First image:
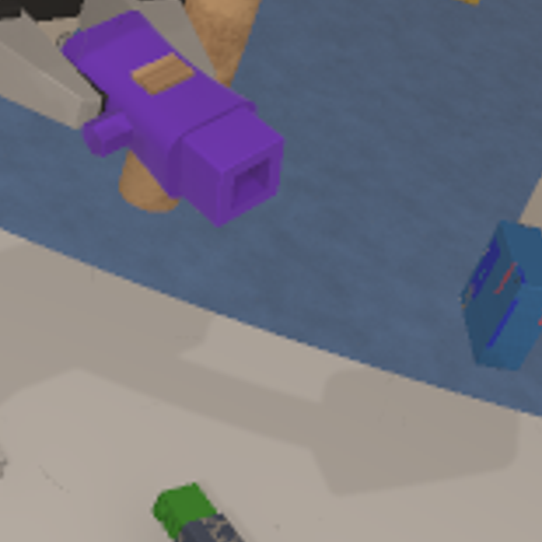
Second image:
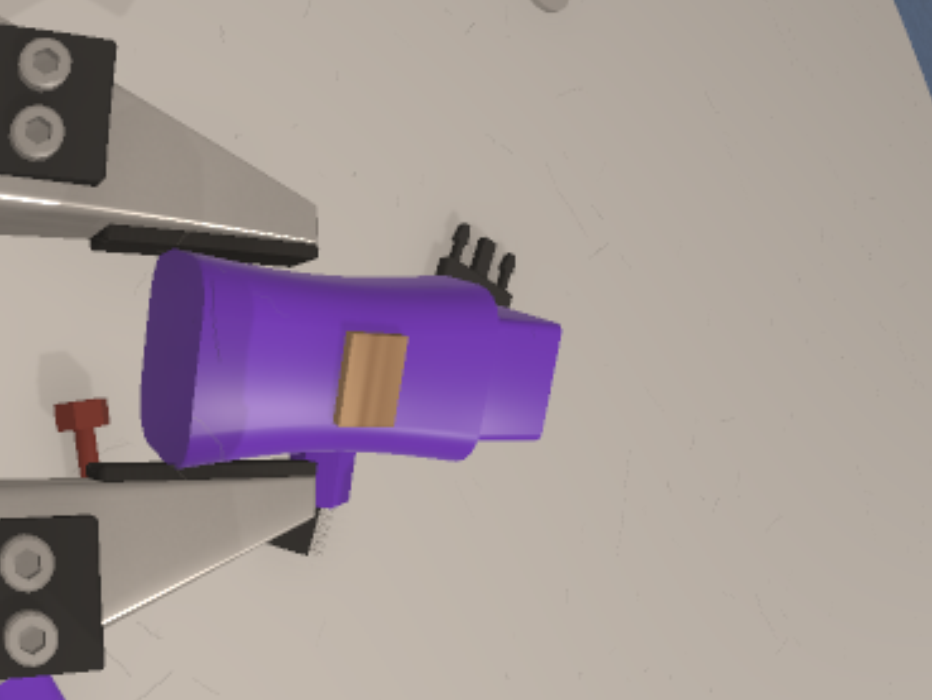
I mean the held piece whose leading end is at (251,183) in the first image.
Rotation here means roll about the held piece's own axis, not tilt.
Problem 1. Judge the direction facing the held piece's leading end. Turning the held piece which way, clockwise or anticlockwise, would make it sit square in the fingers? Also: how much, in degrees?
Clockwise, 16 degrees
